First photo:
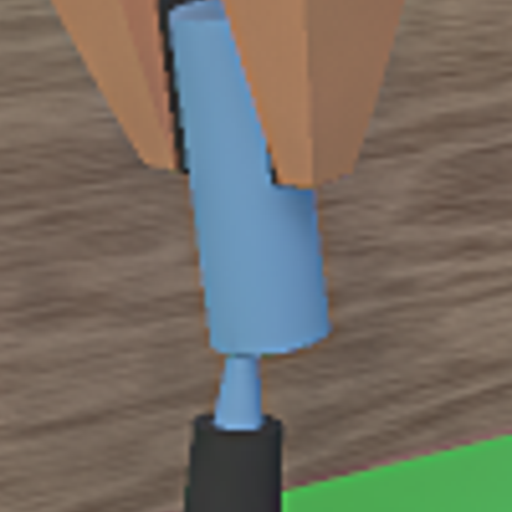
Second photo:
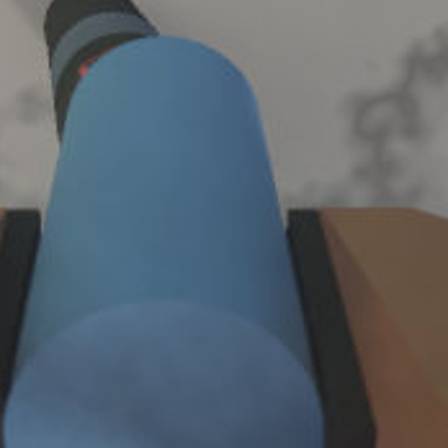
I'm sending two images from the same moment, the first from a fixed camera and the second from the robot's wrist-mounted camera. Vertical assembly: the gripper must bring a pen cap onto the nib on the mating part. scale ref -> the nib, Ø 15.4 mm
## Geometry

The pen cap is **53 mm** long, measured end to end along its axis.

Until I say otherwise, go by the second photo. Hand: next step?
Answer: Swing the pen cap's tail end 6° right and 9° up in the image, pivoting on its leading end. Move the pen cap 5.5 mm down in the image. Then push it straight on.

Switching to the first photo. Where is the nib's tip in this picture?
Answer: (242, 353)

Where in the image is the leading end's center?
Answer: (270, 337)

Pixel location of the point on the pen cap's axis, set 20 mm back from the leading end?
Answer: (255, 214)

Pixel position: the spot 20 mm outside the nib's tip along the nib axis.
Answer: (251, 228)

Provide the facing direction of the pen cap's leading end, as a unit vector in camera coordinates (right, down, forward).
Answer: [0.09, 0.97, 0.21]

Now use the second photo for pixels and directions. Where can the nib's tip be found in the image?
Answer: (159, 179)

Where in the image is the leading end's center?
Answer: (163, 128)

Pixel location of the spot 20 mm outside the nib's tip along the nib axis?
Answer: (184, 235)

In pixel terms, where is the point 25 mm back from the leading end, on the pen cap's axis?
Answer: (163, 237)

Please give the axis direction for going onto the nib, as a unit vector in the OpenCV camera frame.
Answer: [-0.11, -0.30, 0.95]

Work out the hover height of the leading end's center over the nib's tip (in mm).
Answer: 1.8

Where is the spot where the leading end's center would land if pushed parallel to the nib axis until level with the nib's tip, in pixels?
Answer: (161, 124)

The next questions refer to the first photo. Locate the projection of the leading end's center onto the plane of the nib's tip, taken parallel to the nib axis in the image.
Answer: (269, 348)

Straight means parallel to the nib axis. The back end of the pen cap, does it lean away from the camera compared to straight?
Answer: No
